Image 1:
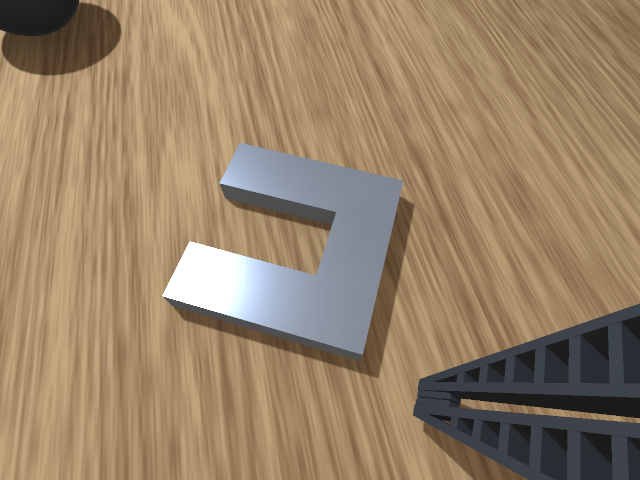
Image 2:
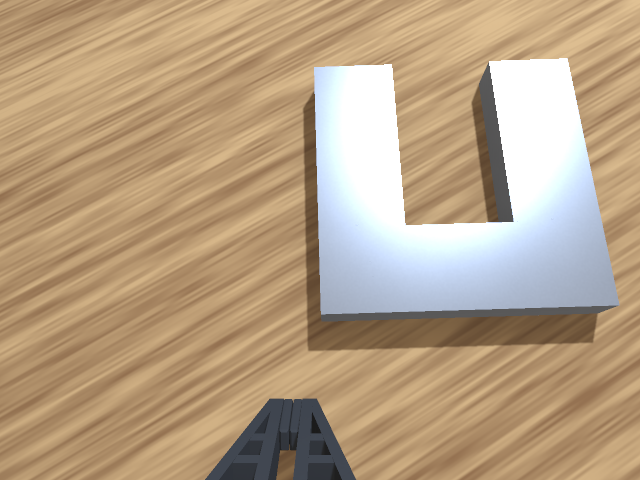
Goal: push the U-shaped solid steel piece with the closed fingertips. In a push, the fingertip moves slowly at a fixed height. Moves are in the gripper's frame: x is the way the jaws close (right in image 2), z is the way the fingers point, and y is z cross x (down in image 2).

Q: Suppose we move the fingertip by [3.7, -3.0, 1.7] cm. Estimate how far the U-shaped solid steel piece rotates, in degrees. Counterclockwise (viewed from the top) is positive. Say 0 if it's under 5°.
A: 0

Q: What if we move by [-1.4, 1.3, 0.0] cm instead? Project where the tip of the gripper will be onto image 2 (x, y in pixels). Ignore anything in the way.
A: [245, 451]
